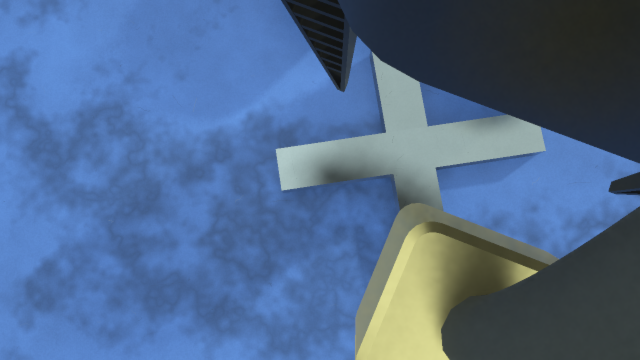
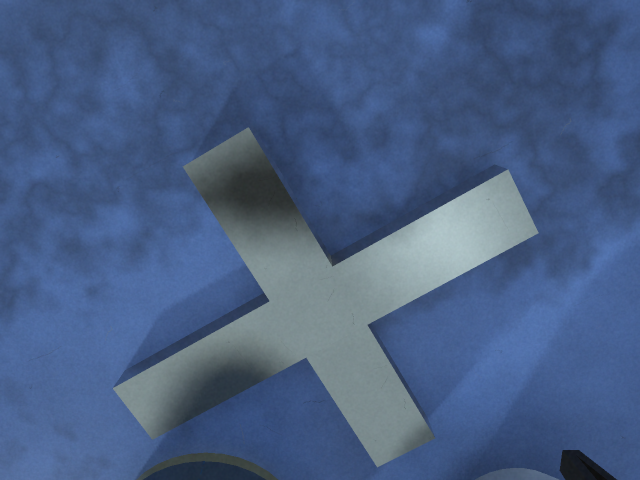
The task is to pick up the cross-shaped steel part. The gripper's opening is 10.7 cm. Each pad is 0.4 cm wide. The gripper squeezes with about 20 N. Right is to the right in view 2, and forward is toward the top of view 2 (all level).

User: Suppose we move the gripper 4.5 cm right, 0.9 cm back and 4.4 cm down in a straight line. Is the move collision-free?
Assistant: Yes.
